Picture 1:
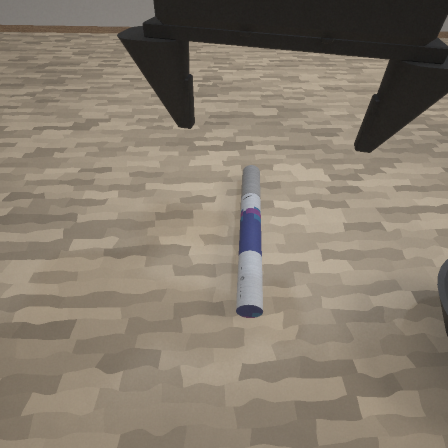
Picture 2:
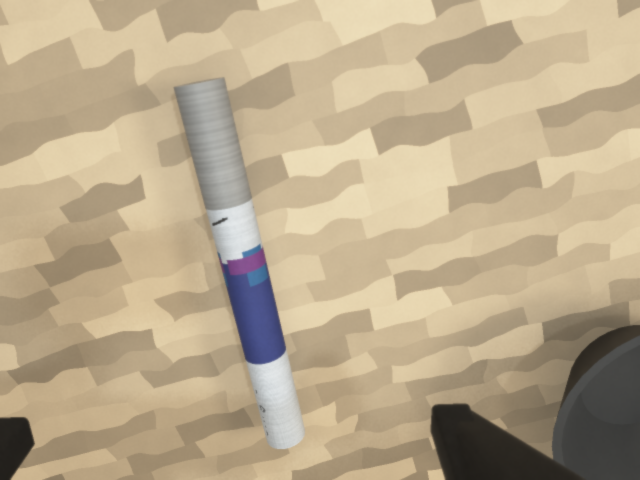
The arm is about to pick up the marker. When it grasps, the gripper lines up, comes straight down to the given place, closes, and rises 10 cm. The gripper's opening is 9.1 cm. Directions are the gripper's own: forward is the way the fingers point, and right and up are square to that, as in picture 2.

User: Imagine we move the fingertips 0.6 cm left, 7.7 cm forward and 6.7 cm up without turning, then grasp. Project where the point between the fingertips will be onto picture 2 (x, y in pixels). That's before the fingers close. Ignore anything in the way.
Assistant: (227, 91)

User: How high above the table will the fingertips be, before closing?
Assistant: 0.7 cm

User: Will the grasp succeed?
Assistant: Yes.

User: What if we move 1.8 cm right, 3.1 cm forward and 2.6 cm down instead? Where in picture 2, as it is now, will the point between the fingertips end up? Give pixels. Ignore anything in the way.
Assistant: (312, 422)
